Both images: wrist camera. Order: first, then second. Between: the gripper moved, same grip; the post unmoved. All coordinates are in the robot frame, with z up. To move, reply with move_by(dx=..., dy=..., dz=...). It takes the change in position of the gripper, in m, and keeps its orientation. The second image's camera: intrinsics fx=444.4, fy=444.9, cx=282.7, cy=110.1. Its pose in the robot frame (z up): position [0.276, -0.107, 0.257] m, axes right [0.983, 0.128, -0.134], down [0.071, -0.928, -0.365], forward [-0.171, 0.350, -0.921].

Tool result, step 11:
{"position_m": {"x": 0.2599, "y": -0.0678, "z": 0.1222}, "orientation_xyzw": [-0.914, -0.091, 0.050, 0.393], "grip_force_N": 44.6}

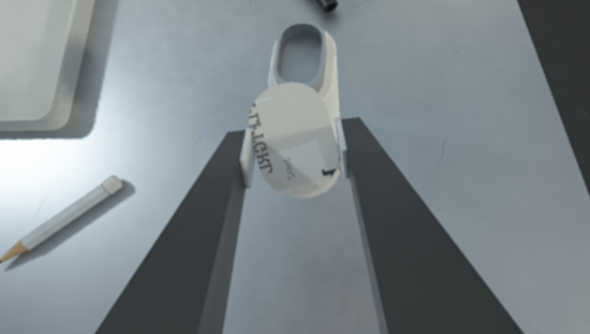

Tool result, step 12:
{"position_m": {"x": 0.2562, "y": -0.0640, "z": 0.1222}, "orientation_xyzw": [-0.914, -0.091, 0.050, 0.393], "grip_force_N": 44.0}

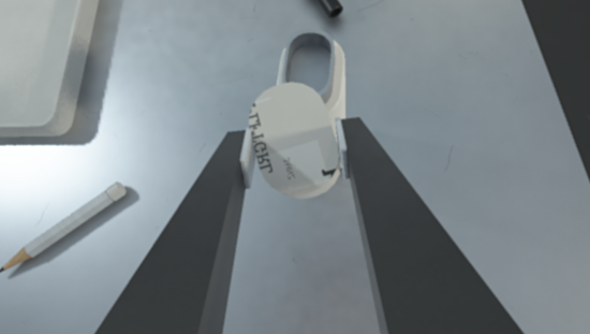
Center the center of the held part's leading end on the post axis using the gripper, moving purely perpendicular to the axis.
move_by(dx=-0.0006, dy=0.0324, dz=0.0000)
